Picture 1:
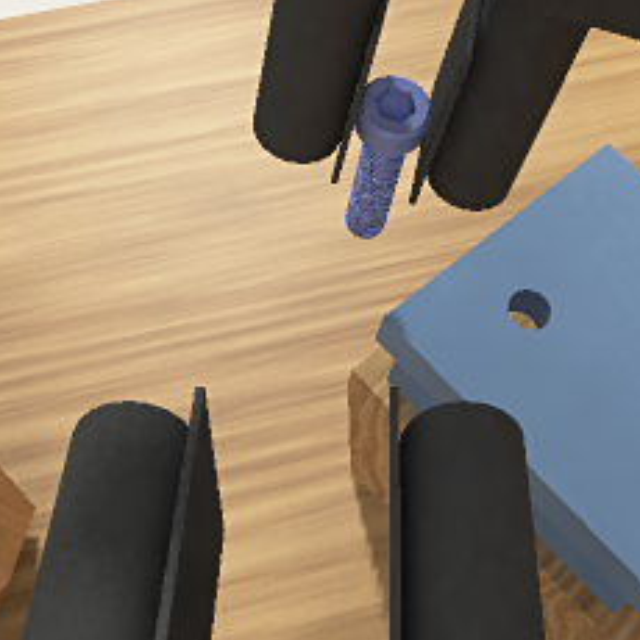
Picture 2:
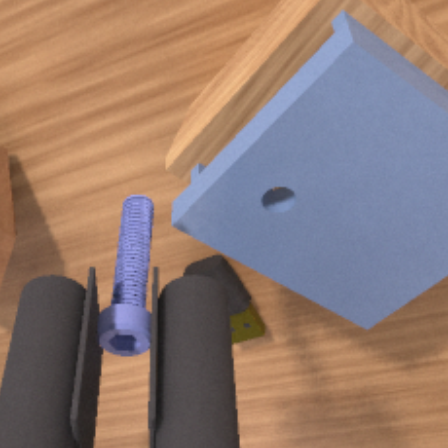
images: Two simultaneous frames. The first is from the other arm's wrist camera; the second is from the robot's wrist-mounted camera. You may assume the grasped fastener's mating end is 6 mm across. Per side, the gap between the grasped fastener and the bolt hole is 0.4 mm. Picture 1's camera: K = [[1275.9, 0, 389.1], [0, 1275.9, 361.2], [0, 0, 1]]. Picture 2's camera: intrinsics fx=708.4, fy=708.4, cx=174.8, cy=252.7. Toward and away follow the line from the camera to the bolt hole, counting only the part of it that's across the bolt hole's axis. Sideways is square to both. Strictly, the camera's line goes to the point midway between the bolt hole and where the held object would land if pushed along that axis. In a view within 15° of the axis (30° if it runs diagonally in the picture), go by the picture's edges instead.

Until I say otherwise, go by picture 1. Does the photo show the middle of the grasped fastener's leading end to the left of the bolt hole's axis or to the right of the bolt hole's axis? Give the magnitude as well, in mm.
27 mm left
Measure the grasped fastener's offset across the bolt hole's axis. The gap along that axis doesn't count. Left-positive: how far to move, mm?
-27 mm
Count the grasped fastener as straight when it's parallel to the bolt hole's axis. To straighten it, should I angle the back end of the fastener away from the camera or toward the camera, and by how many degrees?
Away from the camera, 4.7 degrees
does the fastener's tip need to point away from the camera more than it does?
no
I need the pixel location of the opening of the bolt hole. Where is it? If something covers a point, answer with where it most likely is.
(529, 309)
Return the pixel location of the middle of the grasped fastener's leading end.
(364, 221)
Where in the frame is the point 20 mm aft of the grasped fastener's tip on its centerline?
(383, 150)
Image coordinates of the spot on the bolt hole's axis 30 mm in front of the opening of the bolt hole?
(594, 201)
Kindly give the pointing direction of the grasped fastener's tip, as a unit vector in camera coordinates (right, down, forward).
[-0.14, 0.36, 0.92]
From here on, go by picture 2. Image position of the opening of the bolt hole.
(278, 199)
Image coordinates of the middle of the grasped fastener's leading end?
(138, 204)
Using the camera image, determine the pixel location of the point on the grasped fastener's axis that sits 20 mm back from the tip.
(129, 289)
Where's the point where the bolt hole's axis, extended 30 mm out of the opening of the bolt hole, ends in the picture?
(294, 317)
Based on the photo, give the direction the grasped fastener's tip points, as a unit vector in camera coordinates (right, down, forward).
[0.04, -0.76, 0.64]
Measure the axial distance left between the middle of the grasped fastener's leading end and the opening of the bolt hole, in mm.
6
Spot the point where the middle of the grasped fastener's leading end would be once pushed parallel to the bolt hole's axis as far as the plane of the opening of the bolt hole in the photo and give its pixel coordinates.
(140, 183)
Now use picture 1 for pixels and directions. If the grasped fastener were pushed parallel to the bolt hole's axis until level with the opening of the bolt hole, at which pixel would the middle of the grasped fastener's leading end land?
(358, 242)
